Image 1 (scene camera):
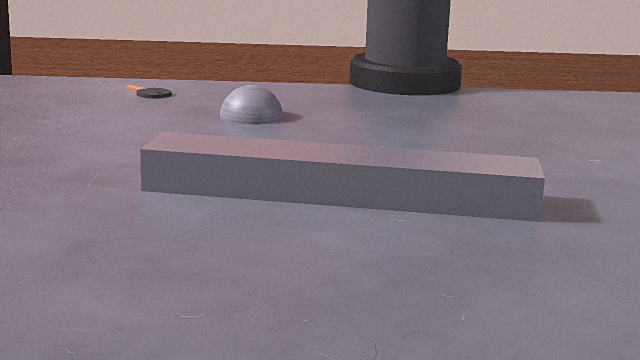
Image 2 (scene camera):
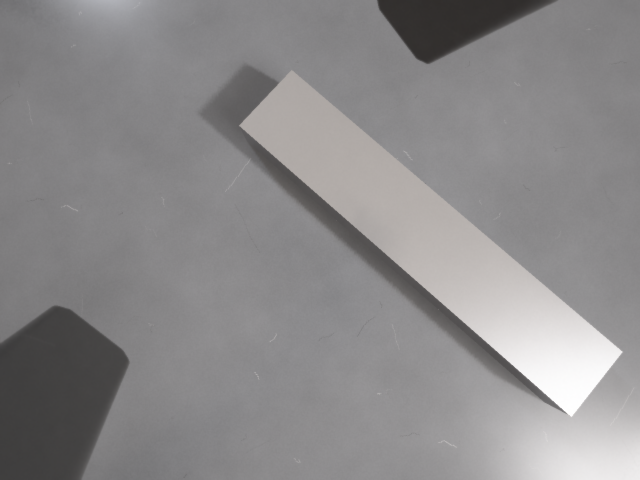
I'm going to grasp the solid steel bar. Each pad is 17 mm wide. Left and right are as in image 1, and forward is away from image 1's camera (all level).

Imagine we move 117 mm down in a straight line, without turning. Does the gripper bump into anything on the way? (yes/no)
yes
